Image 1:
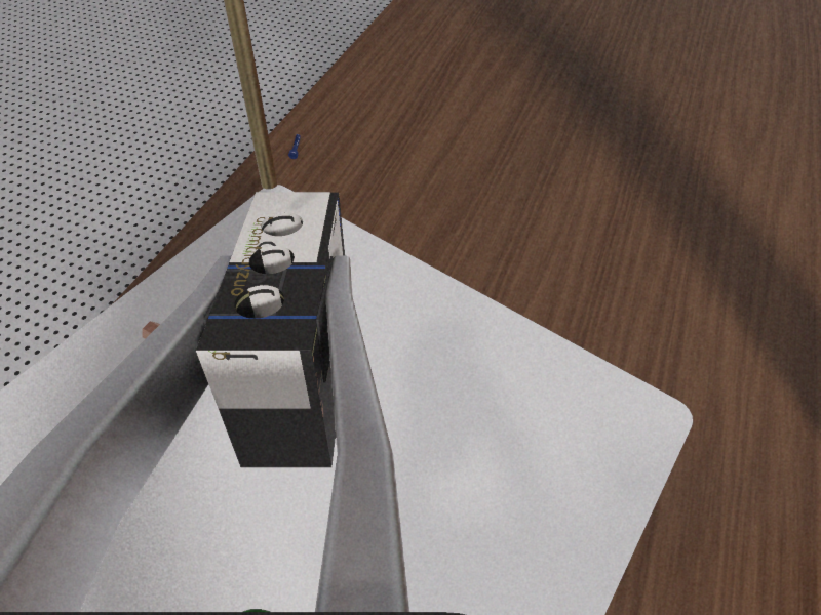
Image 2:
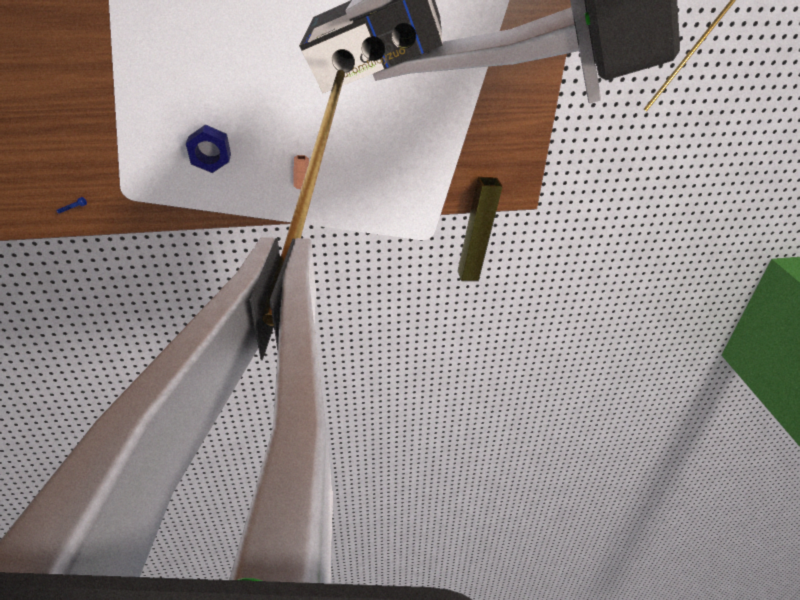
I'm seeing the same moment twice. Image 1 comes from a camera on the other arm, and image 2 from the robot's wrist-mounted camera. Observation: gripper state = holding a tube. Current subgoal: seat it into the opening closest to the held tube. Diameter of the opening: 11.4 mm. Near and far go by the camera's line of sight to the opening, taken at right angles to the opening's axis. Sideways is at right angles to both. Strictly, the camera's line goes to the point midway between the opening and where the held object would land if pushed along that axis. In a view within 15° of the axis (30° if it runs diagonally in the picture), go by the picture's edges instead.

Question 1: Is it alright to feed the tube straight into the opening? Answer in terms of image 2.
Yes. It's lined up and straight, so slide it straight in.
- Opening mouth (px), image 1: (282, 223)
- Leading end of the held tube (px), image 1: (269, 184)
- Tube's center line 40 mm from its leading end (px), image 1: (237, 19)
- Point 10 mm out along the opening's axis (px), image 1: (276, 192)
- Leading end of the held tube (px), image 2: (340, 73)
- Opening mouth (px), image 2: (343, 61)
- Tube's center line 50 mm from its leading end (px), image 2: (327, 120)
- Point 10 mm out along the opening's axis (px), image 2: (341, 68)
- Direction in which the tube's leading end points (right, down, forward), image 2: [0.03, -0.67, 0.74]
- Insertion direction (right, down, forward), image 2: [0.03, -0.67, 0.74]
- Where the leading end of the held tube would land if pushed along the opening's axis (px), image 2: (343, 64)
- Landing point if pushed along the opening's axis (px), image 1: (276, 222)
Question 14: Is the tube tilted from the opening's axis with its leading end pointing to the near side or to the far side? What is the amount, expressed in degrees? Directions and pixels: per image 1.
0°
